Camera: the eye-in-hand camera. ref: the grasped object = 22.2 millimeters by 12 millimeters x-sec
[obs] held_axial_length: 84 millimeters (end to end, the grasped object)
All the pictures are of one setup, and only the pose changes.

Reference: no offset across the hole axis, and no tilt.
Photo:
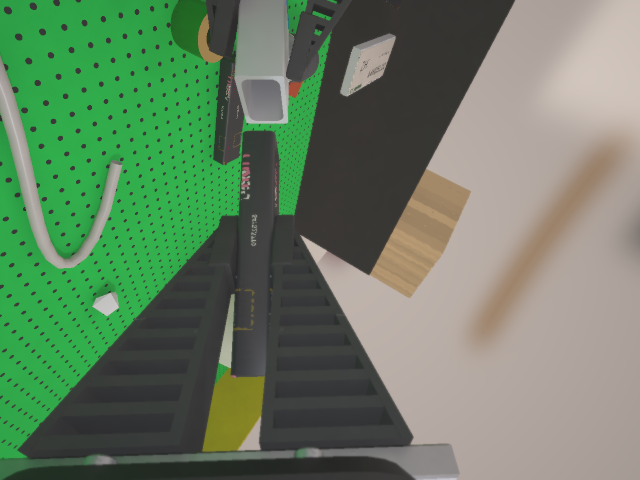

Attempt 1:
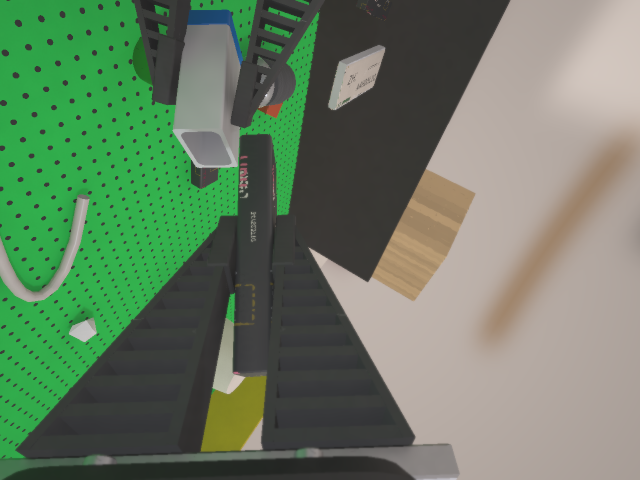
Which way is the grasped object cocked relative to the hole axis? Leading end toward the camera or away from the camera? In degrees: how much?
Away, 6°
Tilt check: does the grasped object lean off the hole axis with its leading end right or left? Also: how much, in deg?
Left, 1°
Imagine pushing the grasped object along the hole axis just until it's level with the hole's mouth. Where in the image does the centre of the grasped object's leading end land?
(259, 145)
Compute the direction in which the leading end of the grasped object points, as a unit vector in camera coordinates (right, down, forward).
[-0.06, -0.92, 0.40]
